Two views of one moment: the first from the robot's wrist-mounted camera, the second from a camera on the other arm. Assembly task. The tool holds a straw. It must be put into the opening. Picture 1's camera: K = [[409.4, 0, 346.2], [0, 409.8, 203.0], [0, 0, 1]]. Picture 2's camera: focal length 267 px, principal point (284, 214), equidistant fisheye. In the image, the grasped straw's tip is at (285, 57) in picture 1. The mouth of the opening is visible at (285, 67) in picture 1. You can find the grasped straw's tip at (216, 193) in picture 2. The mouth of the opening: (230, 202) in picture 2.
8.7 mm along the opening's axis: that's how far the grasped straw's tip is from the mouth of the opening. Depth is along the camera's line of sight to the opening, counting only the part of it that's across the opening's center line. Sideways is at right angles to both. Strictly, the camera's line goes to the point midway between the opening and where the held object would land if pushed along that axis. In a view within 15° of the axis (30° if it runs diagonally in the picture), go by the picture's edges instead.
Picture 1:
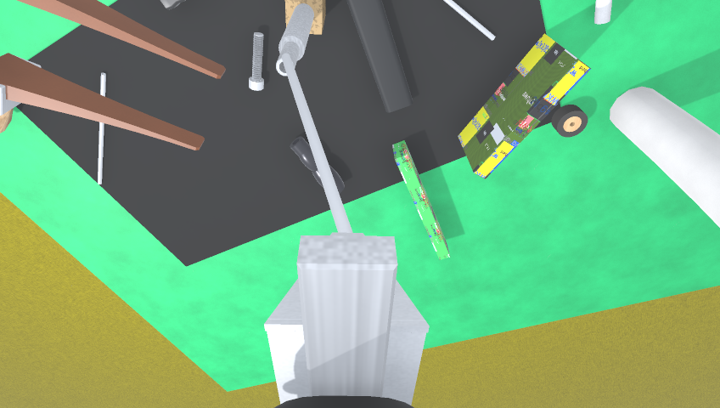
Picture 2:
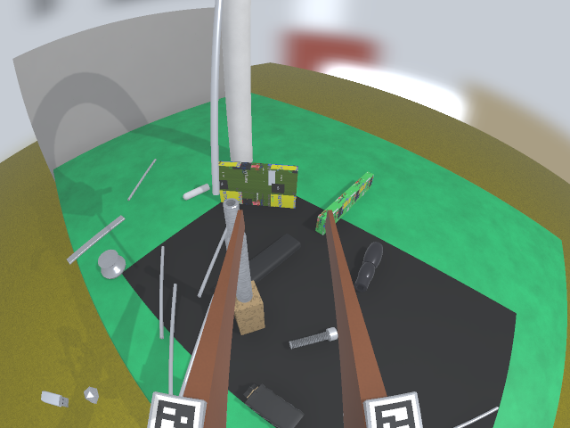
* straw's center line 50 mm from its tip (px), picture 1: (302, 106)
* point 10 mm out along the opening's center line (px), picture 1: (282, 73)
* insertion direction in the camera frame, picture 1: [0.01, -0.61, 0.79]
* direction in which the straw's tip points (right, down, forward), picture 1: [-0.26, -0.70, 0.67]
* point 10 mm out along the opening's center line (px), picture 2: (229, 191)
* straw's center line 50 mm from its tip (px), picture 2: (214, 117)
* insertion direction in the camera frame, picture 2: [-0.04, 0.74, 0.67]
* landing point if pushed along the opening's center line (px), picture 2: (217, 204)
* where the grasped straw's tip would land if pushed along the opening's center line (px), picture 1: (287, 52)
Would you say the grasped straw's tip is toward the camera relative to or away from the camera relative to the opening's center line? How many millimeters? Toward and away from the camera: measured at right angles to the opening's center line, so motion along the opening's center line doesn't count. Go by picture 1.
toward, 9 mm
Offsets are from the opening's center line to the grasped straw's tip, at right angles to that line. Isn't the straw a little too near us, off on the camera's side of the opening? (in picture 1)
Yes
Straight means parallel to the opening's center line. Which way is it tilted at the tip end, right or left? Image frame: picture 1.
left
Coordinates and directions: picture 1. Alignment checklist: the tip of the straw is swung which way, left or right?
left
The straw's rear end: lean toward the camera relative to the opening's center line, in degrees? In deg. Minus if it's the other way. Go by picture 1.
-1.4
